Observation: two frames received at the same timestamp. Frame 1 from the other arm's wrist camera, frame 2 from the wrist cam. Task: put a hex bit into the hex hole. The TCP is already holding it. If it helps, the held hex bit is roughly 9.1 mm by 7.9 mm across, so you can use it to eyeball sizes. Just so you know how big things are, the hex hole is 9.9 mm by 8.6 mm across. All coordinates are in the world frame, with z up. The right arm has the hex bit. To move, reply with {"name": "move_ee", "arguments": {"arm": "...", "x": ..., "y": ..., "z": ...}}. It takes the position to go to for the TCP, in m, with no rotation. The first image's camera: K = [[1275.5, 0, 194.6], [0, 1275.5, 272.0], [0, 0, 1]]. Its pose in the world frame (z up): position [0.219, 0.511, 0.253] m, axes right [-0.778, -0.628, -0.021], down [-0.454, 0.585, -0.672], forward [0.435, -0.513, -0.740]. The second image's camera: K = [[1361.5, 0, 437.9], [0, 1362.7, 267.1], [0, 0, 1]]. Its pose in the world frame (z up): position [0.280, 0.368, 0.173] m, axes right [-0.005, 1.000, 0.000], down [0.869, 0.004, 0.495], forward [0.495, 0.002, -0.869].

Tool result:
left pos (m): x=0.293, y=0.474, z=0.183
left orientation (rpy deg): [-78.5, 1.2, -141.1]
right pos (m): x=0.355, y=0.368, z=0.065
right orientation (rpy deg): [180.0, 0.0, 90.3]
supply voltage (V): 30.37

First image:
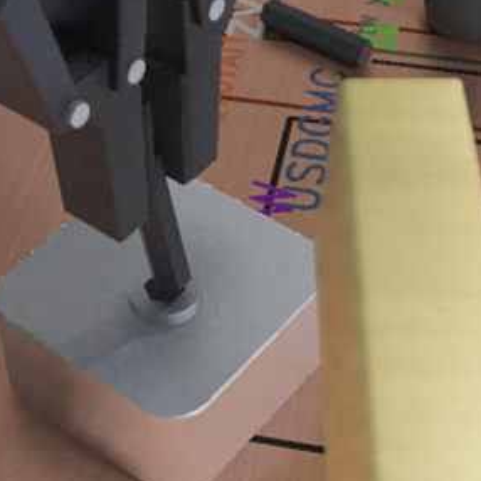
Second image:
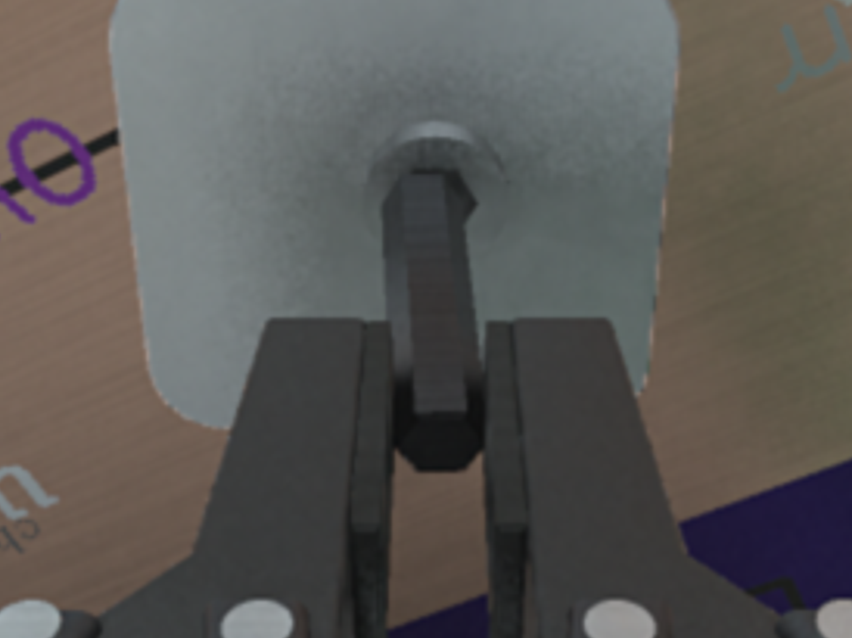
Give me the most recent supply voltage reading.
30.37 V
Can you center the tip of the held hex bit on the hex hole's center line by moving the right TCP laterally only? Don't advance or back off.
{"name": "move_ee", "arguments": {"arm": "right", "x": 0.356, "y": 0.370, "z": 0.065}}
